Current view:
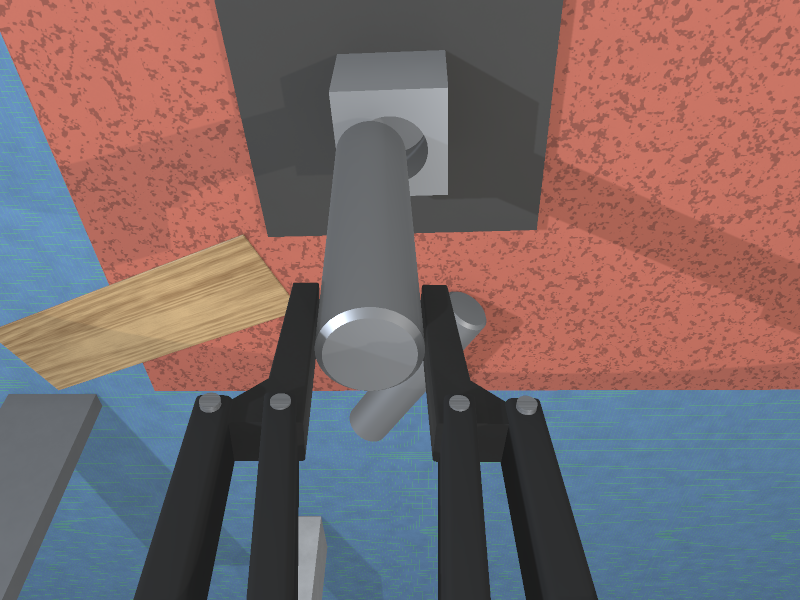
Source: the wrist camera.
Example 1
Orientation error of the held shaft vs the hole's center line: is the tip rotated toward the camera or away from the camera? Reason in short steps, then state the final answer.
Tip at x=370, y=152
50 mm back along its center line: x=370, y=211
If it were straight, that would be at x=363, y=224
The difference has a component of 12.7 px toward the camera
At about 2.3 px/mm, that's 12.7 / 2.3 = 5.5 mm
Its rear end leans asin(5.5 / 50) = 6° that way, so its tip points away from the camera
So: away
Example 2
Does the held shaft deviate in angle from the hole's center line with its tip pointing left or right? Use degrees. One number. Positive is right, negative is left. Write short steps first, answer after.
Tip at x=370, y=152
50 mm back along its center line: x=370, y=211
If it were straight, that would be at x=363, y=224
The difference has a component of 5.9 px right
At about 2.81 px/mm, that's 5.9 / 2.81 = 2.1 mm
Its rear end leans asin(2.1 / 50) = 2° that way, so its tip points left
So: -2
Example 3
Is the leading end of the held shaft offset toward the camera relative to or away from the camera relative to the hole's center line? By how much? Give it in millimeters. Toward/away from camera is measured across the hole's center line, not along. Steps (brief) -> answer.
Tip at x=370, y=152, hole at x=390, y=150
Gap along the axis ≈ 5.7 mm
Pushed straight in, it lands at x=371, y=145
Its miss has a component of 3.3 px toward the camera
Scale that way ≈ 2.11 px/mm
Offset = 3.3 / 2.11 = 1.6 mm
So: 1.6 mm toward
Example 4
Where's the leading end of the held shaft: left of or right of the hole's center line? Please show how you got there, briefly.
Tip at x=370, y=152, hole at x=390, y=150
Gap along the axis ≈ 5.7 mm
Pushed straight in, it lands at x=371, y=145
Its miss has a component of 19.3 px left
Scale that way ≈ 2.37 px/mm
Offset = 19.3 / 2.37 = 8.1 mm
So: left
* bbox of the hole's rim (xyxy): [353, 116, 427, 182]
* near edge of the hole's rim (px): x=393, y=116
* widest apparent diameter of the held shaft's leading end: 60 px
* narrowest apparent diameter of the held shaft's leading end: 56 px
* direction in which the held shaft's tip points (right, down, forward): [-0.03, -0.59, 0.80]
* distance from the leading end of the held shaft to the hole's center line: 8.3 mm
